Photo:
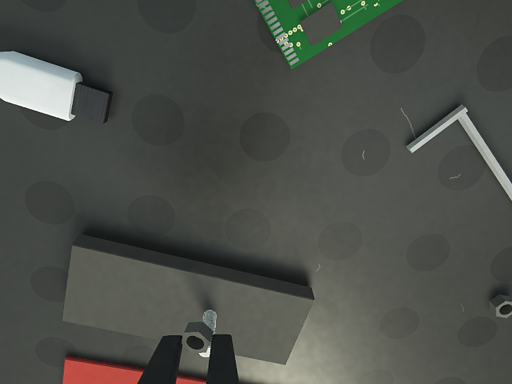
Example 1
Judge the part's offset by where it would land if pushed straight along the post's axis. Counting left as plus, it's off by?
3.3 mm
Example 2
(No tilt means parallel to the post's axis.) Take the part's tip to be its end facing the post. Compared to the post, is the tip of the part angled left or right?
Right.
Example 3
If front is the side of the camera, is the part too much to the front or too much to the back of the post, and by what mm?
Too much to the front, 19.4 mm.
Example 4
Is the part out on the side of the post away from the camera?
No
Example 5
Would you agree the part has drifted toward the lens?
Yes
